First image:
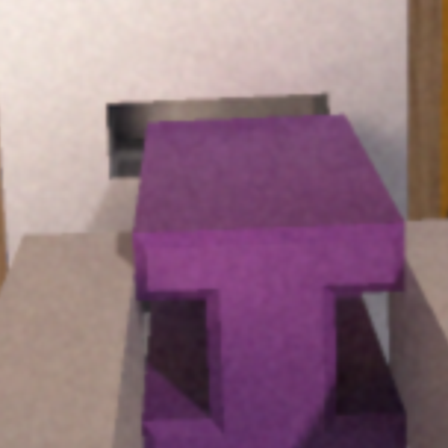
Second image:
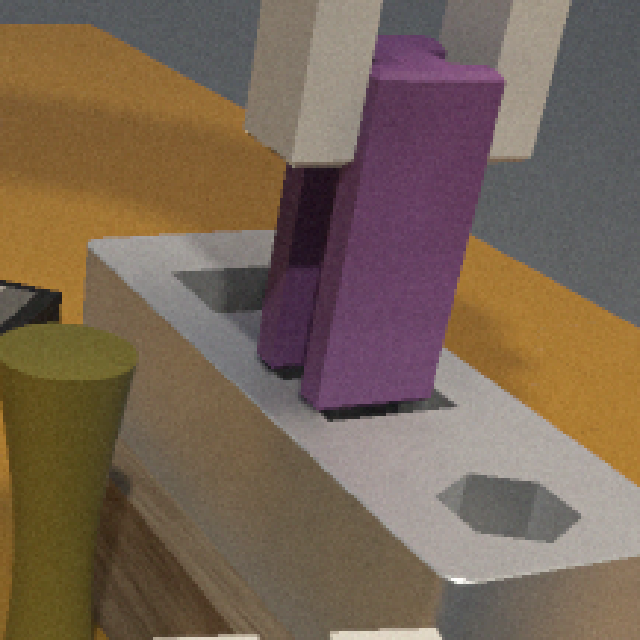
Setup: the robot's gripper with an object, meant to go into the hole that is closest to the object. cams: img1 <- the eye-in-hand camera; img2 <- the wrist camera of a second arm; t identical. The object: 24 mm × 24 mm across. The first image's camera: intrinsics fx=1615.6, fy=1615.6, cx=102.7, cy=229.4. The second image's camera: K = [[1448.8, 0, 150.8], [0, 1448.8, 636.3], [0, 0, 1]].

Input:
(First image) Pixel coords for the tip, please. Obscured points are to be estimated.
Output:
[248, 211]

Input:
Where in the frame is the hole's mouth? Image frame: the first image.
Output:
[220, 206]

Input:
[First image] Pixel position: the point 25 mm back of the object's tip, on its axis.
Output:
[256, 263]

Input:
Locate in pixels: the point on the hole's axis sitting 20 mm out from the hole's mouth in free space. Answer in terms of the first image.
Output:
[226, 250]

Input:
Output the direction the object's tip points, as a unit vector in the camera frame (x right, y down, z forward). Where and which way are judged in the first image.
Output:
[0.05, -0.24, 0.97]

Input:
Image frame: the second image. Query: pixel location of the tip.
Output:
[340, 380]

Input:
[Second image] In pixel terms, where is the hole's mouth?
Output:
[357, 383]

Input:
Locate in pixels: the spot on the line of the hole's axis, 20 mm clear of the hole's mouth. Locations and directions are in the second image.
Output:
[376, 280]

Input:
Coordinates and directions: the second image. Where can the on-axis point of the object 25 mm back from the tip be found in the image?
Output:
[366, 250]

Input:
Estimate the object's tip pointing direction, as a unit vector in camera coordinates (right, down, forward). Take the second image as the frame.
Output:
[-0.11, 0.82, 0.57]

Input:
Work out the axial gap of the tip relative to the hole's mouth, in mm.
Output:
0.6

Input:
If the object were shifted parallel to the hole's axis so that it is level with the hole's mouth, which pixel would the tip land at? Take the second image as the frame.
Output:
[340, 383]

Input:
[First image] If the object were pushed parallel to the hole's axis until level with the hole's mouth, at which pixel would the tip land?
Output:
[248, 210]

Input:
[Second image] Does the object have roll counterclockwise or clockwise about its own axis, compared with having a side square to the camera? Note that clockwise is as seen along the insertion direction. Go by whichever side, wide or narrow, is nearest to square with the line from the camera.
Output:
Counterclockwise

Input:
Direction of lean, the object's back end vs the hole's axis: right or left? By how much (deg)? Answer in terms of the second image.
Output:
1.4° right

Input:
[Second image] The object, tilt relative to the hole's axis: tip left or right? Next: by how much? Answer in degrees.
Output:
1.4° left

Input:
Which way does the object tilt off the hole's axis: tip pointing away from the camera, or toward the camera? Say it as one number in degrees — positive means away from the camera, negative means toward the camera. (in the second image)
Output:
1.0

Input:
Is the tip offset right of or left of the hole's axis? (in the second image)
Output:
Left
